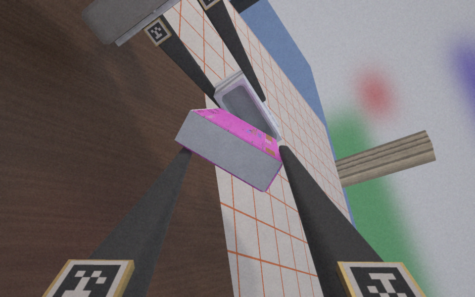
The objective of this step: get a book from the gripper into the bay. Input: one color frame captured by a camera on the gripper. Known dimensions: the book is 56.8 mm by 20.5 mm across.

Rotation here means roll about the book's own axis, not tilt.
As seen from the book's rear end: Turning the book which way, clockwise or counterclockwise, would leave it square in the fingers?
Counterclockwise
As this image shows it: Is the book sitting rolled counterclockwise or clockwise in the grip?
Clockwise
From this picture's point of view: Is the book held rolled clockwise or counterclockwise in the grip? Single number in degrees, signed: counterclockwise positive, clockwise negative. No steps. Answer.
-29
